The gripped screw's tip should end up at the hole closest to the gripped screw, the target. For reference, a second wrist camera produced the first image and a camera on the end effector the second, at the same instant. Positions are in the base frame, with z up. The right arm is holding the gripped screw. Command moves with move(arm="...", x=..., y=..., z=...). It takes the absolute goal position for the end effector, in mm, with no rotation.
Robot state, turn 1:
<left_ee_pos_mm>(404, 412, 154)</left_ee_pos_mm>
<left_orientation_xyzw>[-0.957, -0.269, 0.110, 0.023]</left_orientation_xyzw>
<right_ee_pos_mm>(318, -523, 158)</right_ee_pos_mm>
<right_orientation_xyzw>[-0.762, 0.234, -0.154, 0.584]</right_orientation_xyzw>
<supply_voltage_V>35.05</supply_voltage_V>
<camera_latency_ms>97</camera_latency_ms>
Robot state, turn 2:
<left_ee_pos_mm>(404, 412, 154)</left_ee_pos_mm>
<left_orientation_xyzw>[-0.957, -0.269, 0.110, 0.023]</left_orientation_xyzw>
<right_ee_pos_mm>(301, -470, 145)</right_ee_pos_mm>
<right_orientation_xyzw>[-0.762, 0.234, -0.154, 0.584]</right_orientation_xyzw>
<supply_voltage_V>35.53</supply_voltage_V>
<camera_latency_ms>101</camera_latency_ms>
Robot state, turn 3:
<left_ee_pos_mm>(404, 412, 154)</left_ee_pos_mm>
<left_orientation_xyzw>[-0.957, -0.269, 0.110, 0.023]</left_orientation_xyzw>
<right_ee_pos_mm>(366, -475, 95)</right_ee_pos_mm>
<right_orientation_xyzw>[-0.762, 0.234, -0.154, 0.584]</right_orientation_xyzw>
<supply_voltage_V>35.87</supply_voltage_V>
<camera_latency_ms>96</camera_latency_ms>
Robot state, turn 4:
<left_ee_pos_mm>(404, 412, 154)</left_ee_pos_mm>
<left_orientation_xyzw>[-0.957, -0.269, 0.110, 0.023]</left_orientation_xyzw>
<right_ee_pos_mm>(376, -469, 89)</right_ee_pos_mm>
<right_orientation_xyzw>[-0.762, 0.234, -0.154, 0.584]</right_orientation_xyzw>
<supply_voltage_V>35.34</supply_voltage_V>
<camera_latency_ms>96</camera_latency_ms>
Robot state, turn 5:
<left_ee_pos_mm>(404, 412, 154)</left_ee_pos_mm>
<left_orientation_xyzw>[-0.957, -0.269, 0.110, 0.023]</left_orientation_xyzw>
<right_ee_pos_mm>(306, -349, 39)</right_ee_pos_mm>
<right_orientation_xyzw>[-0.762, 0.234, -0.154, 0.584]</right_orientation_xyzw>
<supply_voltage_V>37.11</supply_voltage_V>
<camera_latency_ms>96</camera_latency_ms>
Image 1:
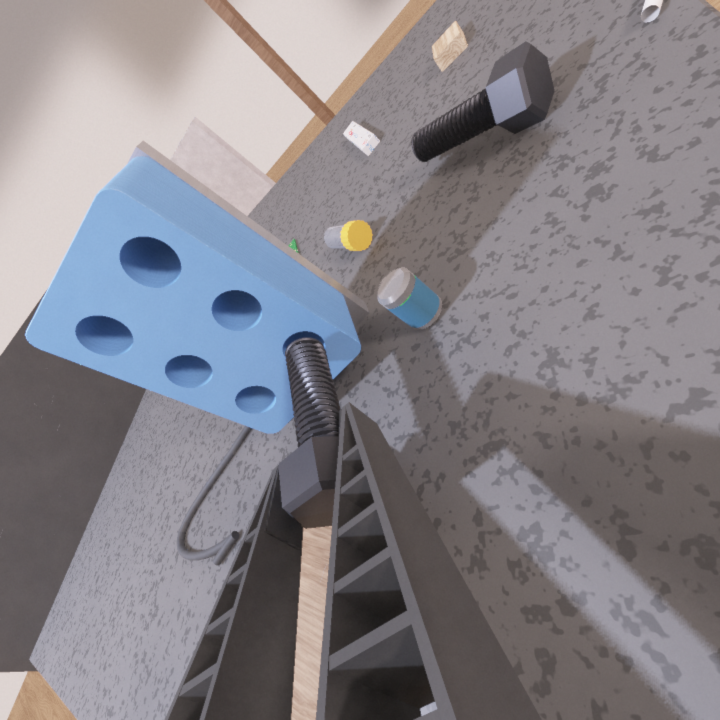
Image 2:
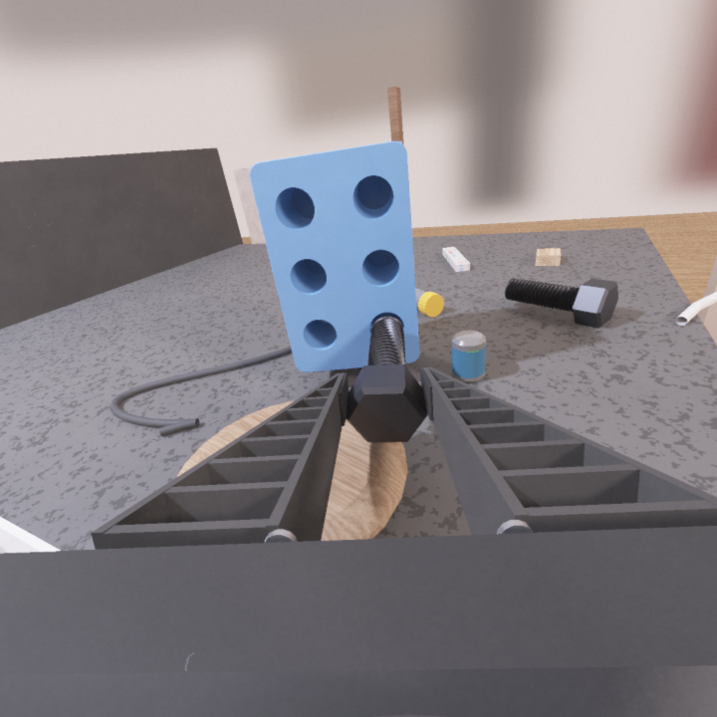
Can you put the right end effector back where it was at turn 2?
move(arm="right", x=301, y=-470, z=145)
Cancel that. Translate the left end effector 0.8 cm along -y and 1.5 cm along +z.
move(arm="left", x=404, y=404, z=169)
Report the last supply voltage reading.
37.11 V
